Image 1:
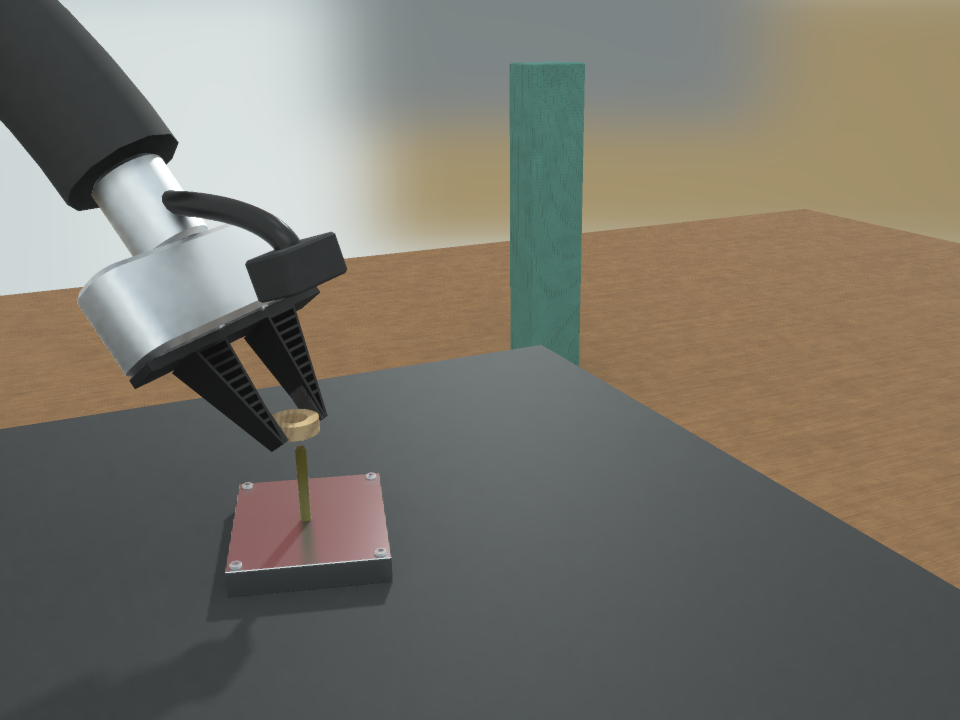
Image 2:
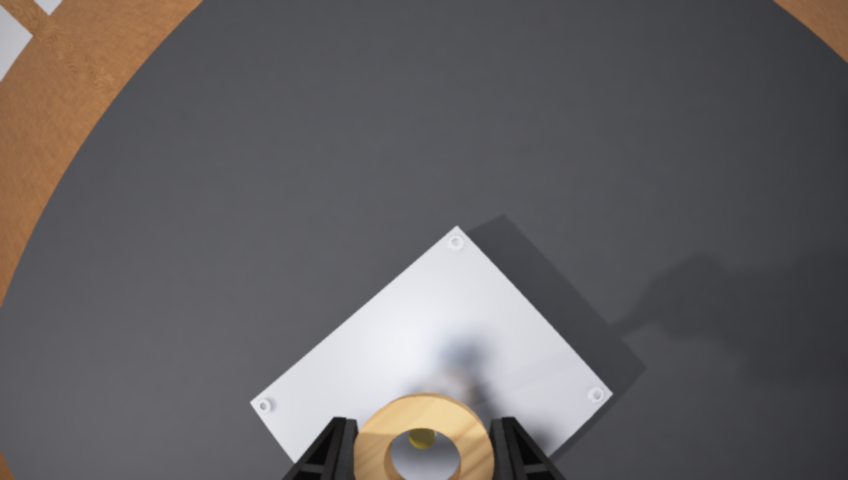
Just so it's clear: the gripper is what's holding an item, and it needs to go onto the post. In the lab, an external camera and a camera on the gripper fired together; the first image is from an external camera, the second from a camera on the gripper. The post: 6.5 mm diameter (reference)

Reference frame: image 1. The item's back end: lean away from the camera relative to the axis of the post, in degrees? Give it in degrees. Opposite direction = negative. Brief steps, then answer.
Leading end at (294, 432)
10 mm back along its center line: (293, 415)
If it were straight, that would be at (293, 415)
The difference has a component of 0.0 px towards the camera
At about 0.64 px/mm, that's 0.0 / 0.64 = 0.0 mm
Its back end leans asin(0.0 / 10) = 0° that way
=> 0

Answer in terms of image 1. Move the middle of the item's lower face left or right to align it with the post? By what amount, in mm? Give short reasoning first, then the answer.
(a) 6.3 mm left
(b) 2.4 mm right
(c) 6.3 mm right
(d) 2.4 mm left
Leading end at (294, 432), post at (300, 447)
Gap along the axis ≈ 9.7 mm
Pushed straight on, it lands at (296, 447)
Its miss has a component of 4.3 px left
Scale that way ≈ 1.76 px/mm
Offset = 4.3 / 1.76 = 2.4 mm
=> b

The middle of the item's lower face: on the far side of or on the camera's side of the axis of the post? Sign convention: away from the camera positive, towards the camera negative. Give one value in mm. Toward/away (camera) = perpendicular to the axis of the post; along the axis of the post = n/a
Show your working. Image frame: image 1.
Image 1: leading end at (294, 432), post at (300, 447)
Image 2: leading end at (425, 453), post at (421, 437)
Let g be the gap along the axis, d the offset away from image 1's camera, and s the offset to the right in image 1
s ≈ -2.4 mm
In image 1 it looks 8.9 mm out along the axis: 0.92 g + 0.39 d = 8.9
In image 2 it looks 3.1 mm out along the axis: 0.23 g + 0.89 d - 0.39 s = 3.1
Solving: g = 9.7 mm, d = -0.1 mm
=> -0.1

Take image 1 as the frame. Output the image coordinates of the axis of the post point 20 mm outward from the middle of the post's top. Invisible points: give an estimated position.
(297, 415)

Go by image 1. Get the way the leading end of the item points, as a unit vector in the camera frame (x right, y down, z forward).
[0.02, 0.95, 0.32]

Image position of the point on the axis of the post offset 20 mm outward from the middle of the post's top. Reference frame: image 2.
(412, 458)

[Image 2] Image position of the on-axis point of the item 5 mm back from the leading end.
(423, 459)

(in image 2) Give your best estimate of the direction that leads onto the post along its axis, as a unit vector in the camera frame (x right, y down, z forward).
[0.09, 0.28, 0.96]

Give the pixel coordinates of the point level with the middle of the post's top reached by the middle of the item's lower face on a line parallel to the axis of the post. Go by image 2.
(429, 443)

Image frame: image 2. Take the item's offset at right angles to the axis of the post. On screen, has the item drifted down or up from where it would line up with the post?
Down

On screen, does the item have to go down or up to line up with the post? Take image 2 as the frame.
Up
